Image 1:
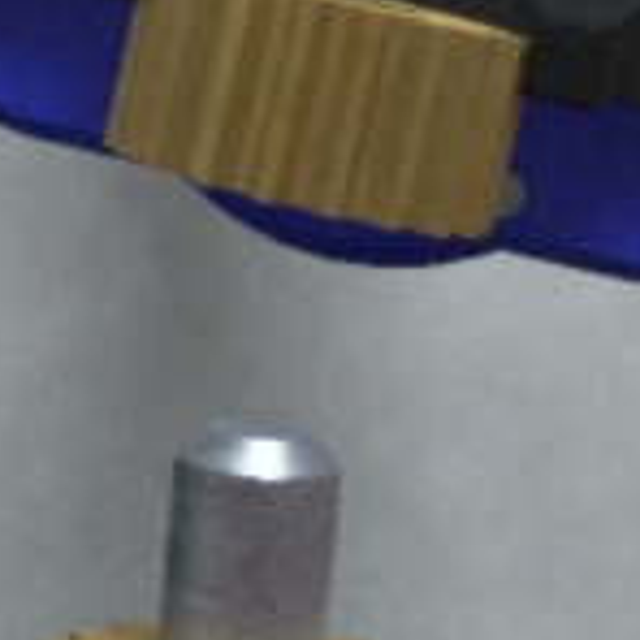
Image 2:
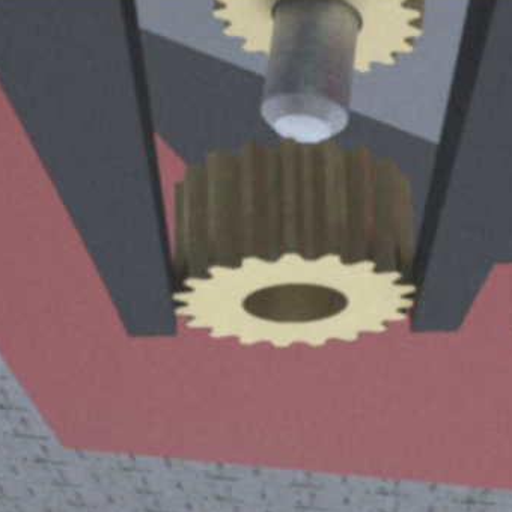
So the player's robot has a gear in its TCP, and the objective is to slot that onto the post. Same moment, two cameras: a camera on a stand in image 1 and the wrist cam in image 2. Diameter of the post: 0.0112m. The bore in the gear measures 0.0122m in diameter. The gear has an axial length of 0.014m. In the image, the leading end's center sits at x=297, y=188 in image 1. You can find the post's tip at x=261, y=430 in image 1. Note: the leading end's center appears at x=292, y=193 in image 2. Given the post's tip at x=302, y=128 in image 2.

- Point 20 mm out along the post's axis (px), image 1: x=289, y=132
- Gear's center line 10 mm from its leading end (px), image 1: x=330, y=50
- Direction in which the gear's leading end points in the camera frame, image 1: [-0.24, 0.97, 0.06]
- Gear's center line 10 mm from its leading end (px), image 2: x=294, y=272
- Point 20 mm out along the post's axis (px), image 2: x=284, y=271
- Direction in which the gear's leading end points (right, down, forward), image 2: [-0.04, -0.94, 0.35]
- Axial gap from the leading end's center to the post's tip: 1.51 cm
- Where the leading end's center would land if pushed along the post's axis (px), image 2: x=307, y=81
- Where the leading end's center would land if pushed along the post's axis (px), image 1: x=277, y=400

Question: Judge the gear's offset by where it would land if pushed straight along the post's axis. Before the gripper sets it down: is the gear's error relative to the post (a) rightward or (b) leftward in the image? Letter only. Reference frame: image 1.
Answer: a

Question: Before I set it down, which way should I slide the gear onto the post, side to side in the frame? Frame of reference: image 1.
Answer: Left

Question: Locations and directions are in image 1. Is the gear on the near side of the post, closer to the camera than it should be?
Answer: No

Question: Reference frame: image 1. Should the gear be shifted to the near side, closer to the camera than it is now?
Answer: Yes

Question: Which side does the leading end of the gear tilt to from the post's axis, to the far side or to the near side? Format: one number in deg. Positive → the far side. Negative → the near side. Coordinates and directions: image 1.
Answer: 0

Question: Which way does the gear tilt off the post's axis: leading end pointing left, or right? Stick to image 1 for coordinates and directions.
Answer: Left

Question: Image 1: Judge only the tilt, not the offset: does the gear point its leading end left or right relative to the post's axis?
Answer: Left

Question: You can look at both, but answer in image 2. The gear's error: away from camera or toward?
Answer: Toward the camera.

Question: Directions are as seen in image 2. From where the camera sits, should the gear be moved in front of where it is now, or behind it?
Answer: behind
